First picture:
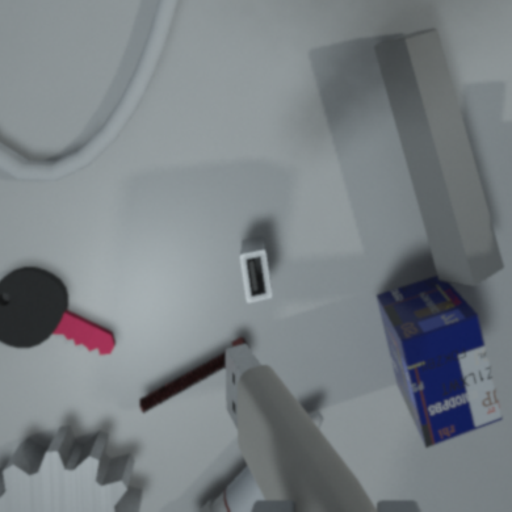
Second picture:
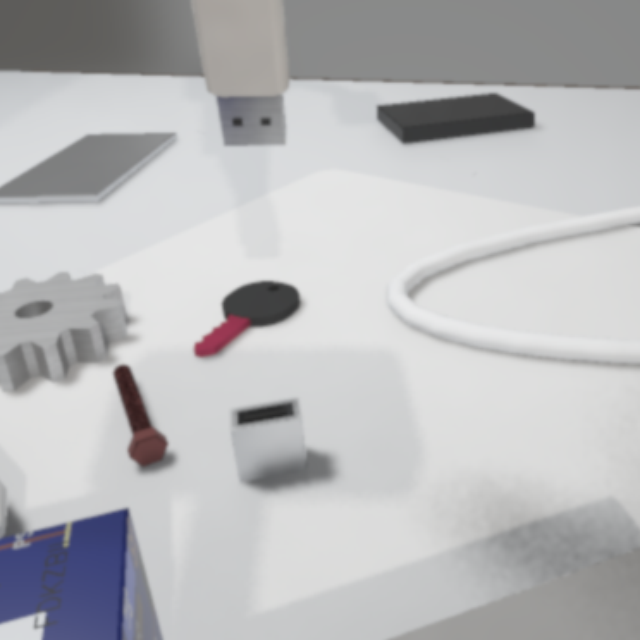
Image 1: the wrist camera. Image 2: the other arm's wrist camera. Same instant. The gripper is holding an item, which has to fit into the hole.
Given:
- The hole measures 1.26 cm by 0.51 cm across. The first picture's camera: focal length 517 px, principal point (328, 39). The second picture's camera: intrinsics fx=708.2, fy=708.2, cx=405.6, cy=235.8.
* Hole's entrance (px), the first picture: (256, 276)
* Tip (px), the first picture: (236, 375)
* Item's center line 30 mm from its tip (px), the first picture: (293, 468)
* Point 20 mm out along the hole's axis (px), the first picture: (256, 304)
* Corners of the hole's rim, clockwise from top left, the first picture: (245, 258), (260, 255), (266, 293), (251, 297)
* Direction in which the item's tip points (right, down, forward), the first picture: [-0.46, 0.09, 0.88]
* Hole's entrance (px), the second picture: (265, 413)
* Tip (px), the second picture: (255, 140)
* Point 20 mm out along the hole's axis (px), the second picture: (254, 338)
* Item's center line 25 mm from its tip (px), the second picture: (240, 20)
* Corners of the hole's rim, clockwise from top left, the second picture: (236, 411), (292, 402), (294, 415), (237, 425)
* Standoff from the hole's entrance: 62 mm
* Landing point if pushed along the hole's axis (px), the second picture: (288, 398)
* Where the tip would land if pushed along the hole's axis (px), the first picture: (241, 262)

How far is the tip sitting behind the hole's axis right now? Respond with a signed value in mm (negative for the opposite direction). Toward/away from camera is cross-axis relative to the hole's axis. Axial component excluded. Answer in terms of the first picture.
-5

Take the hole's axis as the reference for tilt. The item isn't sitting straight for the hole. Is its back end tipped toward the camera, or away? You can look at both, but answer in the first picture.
Toward

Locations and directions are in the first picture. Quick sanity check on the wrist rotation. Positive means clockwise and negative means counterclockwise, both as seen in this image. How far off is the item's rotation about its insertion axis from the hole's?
8°

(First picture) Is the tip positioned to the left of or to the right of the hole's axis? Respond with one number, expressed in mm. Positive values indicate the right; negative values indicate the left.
-5

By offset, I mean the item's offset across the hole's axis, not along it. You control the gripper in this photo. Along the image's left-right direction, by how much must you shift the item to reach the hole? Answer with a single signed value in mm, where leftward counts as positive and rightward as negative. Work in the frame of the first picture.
-5 mm

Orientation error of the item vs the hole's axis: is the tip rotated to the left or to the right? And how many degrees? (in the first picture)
Left, 19°

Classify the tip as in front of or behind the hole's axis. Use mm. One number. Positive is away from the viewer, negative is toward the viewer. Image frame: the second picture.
4

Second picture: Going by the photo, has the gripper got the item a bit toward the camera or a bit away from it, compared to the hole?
A bit away from the camera, 4 mm.

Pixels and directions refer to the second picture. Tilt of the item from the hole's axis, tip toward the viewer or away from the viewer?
Away

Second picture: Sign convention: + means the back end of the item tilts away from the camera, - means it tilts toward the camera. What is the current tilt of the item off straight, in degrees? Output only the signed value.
-19
